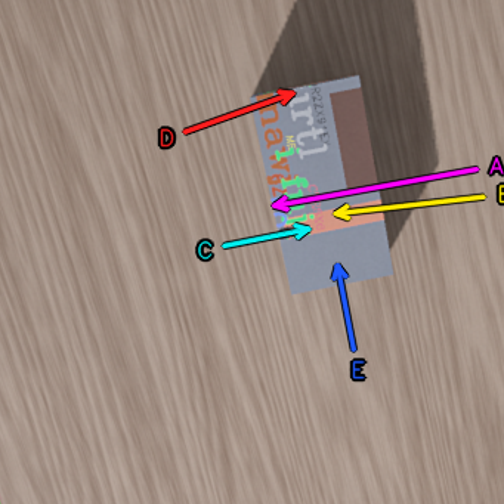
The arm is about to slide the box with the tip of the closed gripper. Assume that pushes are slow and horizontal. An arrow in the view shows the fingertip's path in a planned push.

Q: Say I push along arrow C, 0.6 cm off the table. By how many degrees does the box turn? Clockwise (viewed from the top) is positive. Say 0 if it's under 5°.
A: -24
